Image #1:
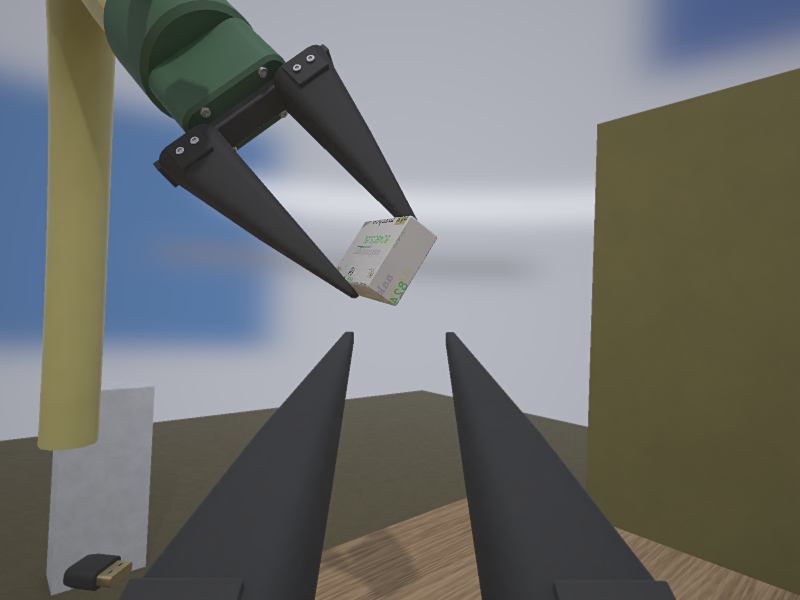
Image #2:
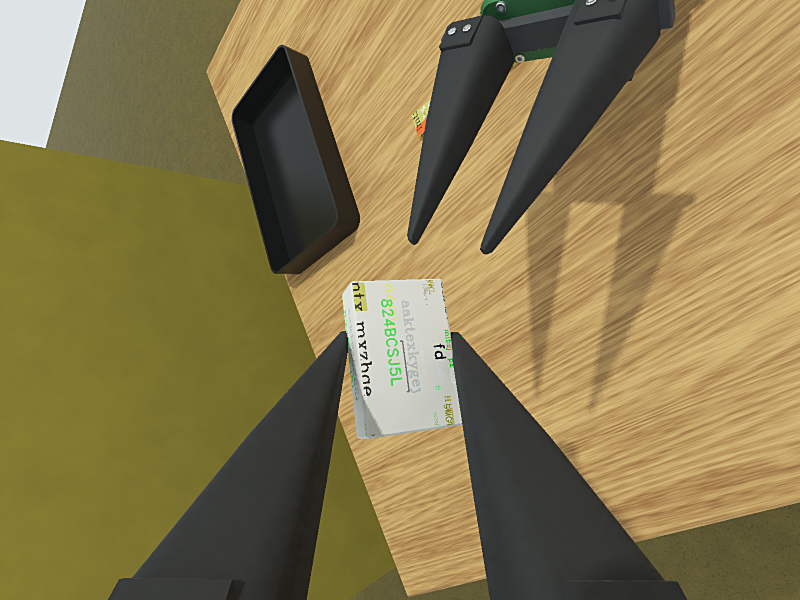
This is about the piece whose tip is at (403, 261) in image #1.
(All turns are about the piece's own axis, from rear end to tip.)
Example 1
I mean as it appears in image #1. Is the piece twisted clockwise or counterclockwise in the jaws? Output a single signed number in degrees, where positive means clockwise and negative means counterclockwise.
-18

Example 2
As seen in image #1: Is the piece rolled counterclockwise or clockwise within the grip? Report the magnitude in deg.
Counterclockwise, 18 degrees

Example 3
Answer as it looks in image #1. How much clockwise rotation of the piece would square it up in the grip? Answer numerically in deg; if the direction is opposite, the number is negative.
+18
